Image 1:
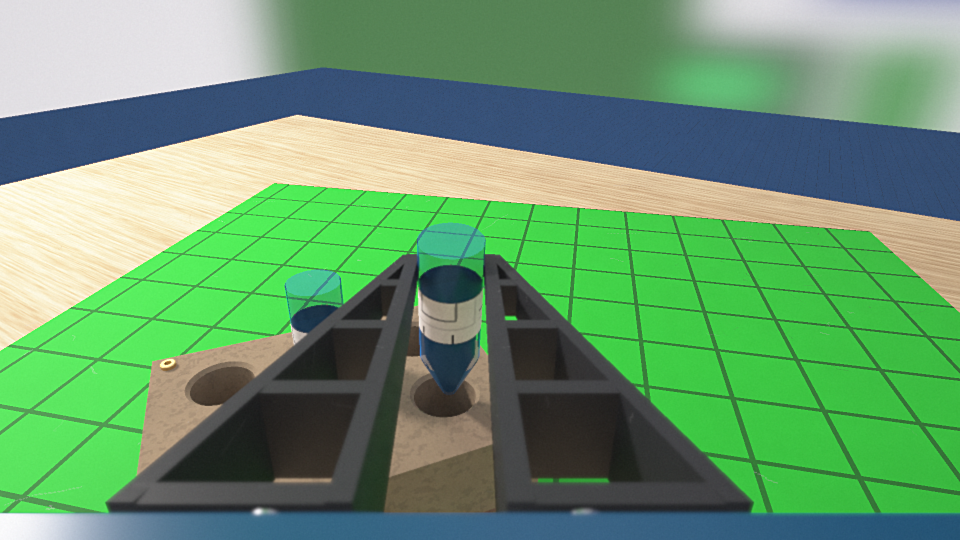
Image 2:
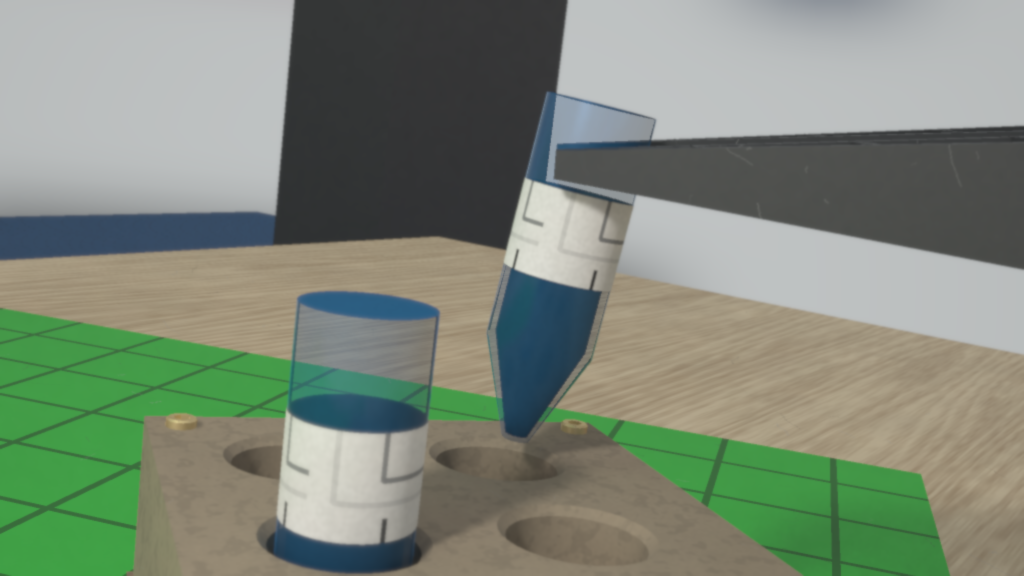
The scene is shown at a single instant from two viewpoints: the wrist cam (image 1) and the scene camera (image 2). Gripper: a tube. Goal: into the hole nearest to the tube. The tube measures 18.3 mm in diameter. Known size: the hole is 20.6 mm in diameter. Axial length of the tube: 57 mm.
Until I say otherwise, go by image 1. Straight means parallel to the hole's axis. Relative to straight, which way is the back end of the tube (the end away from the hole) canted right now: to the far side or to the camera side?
Camera side
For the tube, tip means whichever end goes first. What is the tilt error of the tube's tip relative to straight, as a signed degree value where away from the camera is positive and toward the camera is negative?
+7°
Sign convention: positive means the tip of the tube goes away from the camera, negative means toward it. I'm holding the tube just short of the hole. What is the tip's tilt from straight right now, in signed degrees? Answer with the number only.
7
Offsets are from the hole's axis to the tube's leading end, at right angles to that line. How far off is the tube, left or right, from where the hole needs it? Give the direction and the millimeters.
1.4 mm right
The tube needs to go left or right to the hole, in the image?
Left
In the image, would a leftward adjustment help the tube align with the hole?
Yes
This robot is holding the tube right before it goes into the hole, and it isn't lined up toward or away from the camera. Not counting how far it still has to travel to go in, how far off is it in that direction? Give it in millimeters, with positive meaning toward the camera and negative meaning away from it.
+2.5 mm
